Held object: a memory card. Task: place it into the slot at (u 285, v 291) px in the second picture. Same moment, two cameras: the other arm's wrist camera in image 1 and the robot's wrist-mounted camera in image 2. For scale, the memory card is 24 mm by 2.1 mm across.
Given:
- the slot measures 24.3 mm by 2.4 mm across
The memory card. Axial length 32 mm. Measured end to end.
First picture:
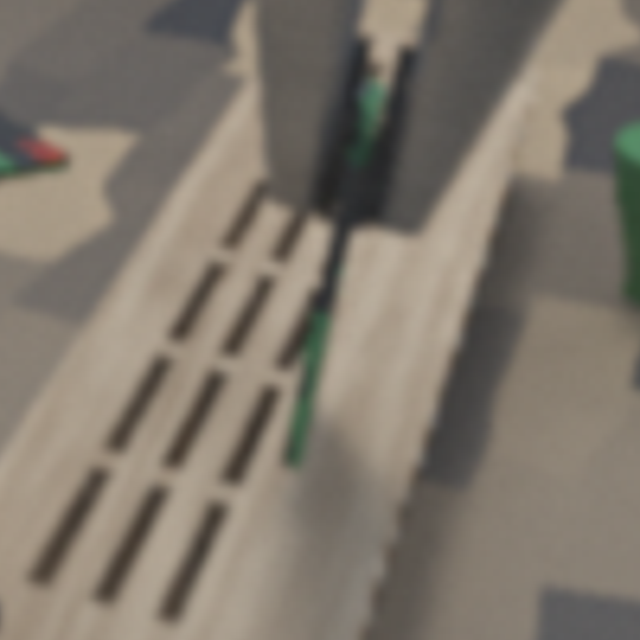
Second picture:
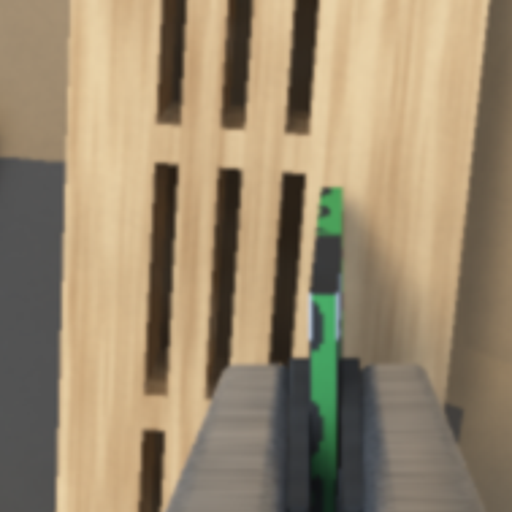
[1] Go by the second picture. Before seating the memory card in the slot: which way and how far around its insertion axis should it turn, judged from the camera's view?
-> clockwise 4°
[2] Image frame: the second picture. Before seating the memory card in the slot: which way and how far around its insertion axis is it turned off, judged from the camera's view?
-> counterclockwise 4°
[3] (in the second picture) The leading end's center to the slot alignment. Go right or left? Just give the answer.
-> Left
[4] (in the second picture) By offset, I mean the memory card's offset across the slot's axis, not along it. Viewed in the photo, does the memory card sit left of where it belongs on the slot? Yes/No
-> No
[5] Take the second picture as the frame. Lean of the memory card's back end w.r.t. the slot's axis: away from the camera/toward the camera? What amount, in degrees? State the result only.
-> 0°
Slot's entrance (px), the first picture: (252, 433)
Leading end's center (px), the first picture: (302, 415)
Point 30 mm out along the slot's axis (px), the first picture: (315, 164)
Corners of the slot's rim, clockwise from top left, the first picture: (264, 382), (285, 388), (240, 487), (217, 481)
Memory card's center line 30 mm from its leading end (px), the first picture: (362, 141)
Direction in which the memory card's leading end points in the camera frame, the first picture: [-0.15, 0.80, 0.59]
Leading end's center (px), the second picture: (331, 306)
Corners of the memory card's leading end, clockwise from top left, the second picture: (320, 186), (343, 186), (342, 421), (321, 420)
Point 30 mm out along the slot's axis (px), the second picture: (273, 414)
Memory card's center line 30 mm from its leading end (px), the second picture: (324, 437)
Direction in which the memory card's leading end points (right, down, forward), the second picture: [0.02, -0.25, 0.97]
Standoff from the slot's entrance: 0.4 cm
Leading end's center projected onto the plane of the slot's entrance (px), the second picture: (331, 295)
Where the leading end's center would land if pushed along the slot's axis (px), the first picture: (295, 444)
